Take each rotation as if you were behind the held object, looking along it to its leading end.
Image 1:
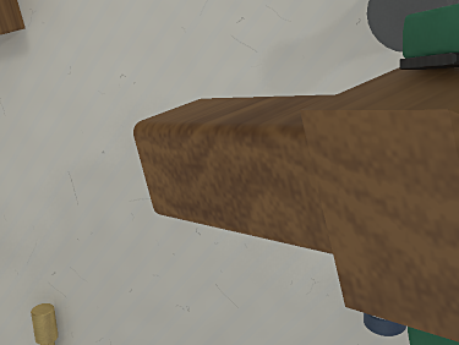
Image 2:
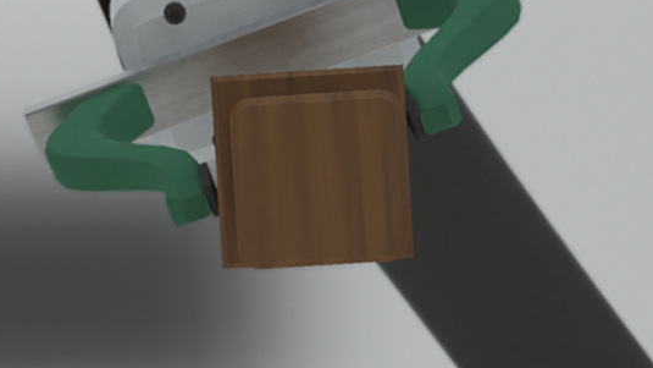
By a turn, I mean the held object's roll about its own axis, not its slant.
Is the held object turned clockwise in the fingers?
no
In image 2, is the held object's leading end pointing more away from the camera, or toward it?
toward
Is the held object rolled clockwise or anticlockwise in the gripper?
anticlockwise
